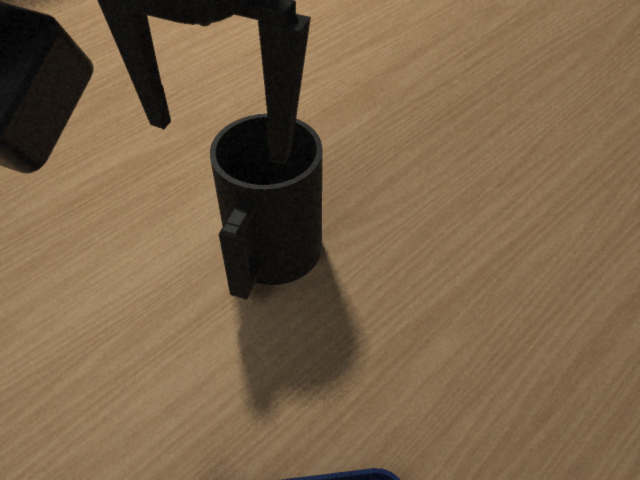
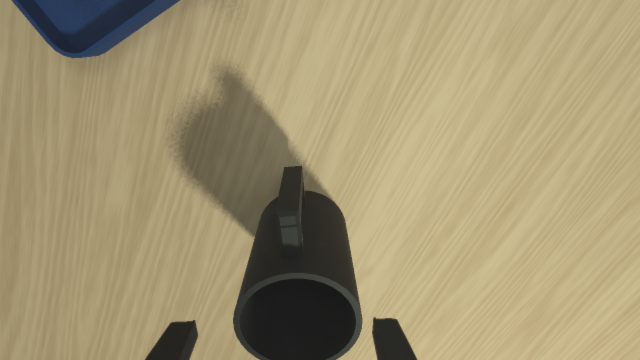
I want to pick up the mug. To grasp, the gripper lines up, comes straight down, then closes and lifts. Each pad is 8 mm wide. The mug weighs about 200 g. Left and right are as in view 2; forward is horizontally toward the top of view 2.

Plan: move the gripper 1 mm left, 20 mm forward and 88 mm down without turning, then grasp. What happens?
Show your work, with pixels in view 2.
Open fingertips: (238, 174) and (346, 173)
Their height above the table: 55 mm
Way in: clear.
Between the pads: nothing. They close 5 mm to the side of it.
Answer: The fingers miss it, and close on air.

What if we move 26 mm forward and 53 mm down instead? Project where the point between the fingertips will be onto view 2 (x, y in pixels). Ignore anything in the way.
(291, 191)

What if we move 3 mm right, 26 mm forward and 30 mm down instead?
(295, 216)
